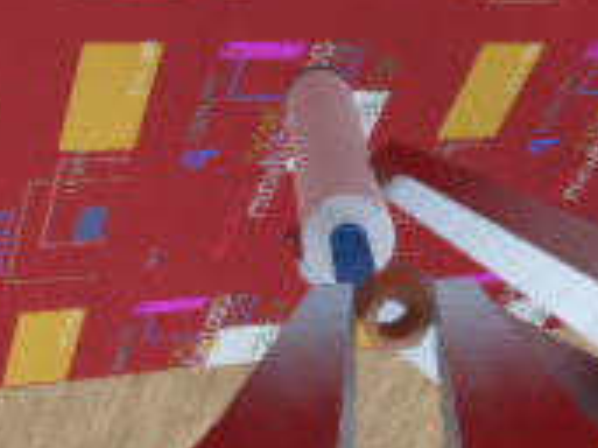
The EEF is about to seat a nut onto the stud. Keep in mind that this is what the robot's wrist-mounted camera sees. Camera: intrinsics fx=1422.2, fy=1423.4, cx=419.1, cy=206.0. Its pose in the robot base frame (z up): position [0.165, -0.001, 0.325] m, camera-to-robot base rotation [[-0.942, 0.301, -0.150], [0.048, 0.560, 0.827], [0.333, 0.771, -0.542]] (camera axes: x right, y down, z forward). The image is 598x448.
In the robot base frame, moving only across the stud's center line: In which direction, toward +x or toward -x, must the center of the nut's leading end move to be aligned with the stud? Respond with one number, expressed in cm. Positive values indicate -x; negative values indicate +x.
-0.33

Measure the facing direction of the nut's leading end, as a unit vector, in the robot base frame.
[0.07, 0.47, -0.88]

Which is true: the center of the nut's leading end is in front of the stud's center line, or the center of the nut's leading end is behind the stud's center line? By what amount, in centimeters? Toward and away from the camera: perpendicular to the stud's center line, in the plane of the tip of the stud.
0.22 cm behind

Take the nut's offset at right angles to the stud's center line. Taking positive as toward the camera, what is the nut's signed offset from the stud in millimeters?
-2.2 mm

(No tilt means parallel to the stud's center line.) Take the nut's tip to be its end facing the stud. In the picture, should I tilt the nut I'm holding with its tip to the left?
No

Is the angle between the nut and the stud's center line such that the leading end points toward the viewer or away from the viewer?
toward

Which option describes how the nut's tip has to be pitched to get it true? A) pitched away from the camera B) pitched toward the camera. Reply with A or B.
A

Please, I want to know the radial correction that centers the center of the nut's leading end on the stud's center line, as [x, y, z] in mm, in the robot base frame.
[3.3, -1.6, -1.8]

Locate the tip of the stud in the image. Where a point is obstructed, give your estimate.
(357, 284)

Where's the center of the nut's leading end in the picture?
(387, 300)

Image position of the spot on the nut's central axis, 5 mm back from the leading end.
(399, 317)

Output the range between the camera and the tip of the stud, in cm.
19.6 cm

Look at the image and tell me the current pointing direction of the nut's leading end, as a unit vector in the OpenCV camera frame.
[-0.33, -0.39, 0.86]

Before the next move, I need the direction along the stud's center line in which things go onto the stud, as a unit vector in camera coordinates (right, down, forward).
[-0.11, -0.30, 0.95]

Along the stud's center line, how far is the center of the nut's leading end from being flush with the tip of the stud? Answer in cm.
0.29 cm

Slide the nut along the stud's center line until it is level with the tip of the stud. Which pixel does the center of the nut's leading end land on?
(385, 293)
